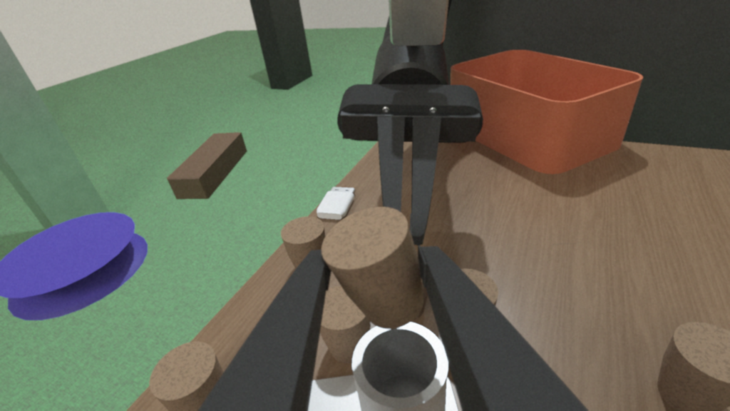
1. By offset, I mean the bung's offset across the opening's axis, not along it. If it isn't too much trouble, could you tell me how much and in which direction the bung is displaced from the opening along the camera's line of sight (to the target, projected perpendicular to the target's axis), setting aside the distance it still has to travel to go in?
12 mm away from the camera
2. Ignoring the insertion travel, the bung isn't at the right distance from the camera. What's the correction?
Bring it closer to the camera.
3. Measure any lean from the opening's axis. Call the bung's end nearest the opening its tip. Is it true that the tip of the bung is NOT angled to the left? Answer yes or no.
yes
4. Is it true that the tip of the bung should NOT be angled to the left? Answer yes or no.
no
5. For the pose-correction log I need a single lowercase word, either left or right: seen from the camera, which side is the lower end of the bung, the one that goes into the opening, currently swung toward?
right
